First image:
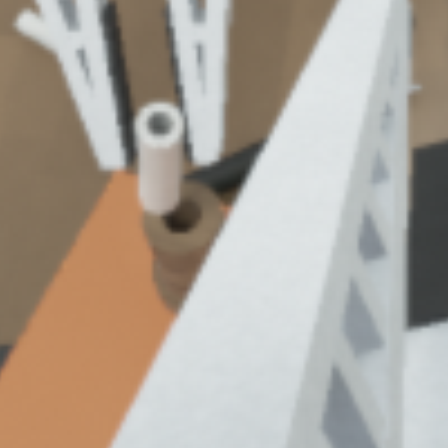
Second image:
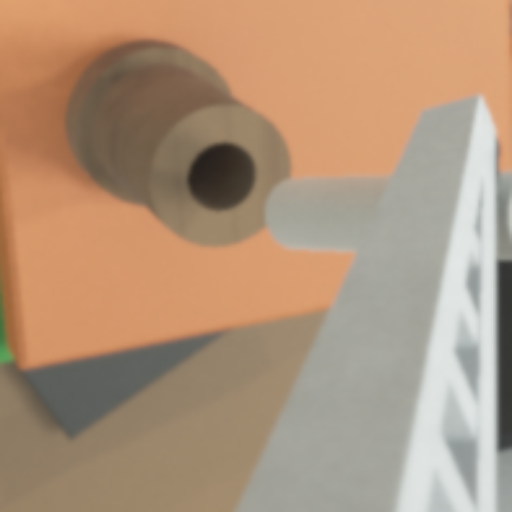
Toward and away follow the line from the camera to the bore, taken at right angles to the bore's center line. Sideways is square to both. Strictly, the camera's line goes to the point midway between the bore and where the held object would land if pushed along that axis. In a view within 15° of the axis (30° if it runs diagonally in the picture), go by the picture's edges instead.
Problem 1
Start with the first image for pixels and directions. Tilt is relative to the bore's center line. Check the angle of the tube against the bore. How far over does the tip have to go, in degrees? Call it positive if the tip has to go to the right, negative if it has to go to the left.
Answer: +5°
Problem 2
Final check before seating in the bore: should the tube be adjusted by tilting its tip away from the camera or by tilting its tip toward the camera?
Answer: It should be adjusted by tilting its tip 15° toward the camera.
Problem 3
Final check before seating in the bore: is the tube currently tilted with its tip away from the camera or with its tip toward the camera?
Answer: It is tilted with its tip 15° away from the camera.
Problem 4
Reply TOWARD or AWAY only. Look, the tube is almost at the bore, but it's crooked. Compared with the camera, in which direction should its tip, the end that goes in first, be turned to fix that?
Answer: TOWARD
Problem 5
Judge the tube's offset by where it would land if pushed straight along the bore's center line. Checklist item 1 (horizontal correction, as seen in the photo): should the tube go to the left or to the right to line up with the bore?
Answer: Right
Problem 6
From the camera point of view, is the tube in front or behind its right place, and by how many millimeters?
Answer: In front, 1.9 mm
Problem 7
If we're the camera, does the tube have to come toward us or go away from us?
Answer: away from us
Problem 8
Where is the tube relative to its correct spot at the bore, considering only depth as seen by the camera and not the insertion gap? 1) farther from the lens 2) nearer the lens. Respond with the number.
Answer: 2
